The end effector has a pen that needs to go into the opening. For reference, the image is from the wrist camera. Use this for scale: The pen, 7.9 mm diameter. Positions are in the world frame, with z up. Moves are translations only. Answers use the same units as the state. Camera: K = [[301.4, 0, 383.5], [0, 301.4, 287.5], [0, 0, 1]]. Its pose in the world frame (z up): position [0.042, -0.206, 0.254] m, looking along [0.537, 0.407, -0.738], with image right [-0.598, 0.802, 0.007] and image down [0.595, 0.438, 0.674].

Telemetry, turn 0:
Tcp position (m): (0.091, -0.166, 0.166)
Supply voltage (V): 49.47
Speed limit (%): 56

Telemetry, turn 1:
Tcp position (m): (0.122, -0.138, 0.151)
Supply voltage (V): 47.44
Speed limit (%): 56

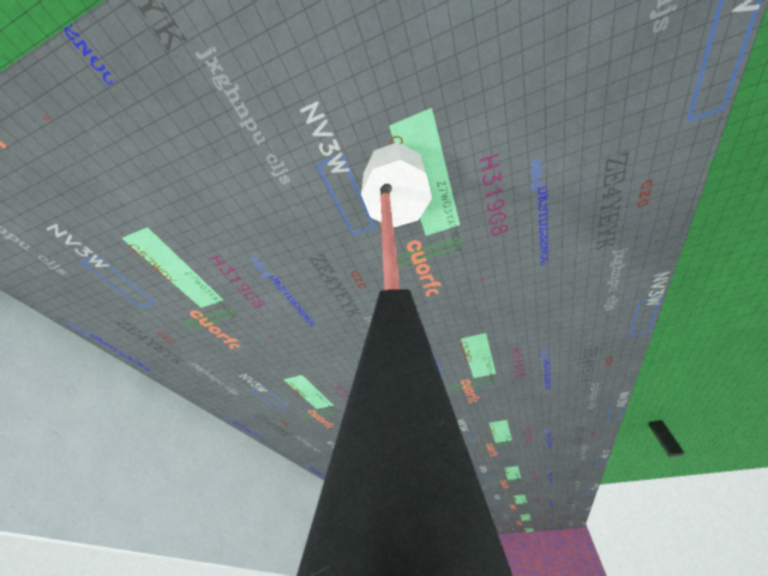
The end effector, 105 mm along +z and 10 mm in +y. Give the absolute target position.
(0.122, -0.128, 0.256)

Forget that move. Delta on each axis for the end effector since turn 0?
(0.031, 0.028, -0.015)
